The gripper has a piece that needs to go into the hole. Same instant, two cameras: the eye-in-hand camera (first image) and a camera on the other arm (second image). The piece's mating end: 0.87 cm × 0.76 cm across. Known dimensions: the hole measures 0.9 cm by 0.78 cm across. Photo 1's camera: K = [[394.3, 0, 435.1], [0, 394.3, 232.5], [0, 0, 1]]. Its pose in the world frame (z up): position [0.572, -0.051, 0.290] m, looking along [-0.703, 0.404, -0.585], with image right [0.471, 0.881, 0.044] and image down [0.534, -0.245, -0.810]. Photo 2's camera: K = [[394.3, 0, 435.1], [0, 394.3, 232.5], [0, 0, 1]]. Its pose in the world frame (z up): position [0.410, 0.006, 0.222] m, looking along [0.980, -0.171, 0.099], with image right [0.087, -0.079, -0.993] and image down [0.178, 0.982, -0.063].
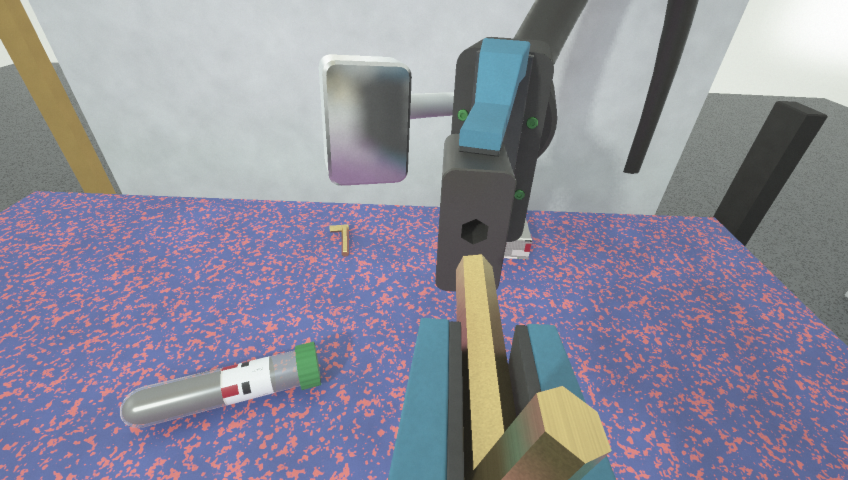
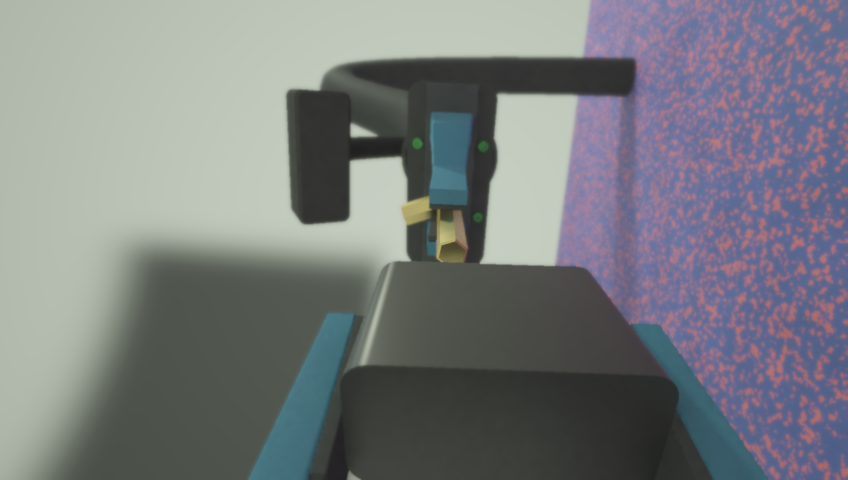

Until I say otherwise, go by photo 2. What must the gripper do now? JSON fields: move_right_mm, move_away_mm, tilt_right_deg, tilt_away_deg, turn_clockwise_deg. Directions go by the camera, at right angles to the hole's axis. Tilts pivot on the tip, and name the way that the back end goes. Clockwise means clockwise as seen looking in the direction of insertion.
{"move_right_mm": 4.4, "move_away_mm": 2.2, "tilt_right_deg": 1, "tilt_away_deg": 0, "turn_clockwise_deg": -19}
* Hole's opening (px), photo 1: (474, 231)
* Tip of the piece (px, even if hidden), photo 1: (473, 267)
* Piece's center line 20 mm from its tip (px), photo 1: (479, 325)
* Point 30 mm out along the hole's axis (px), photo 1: (480, 297)
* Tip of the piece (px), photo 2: (451, 254)
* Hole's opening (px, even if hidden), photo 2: (474, 308)
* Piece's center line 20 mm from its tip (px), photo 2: (450, 228)
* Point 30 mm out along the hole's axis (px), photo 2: (467, 252)
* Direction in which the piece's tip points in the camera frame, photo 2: [-0.01, 0.35, -0.94]
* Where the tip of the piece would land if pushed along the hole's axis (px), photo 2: (452, 300)
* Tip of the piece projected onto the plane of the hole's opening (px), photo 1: (470, 218)
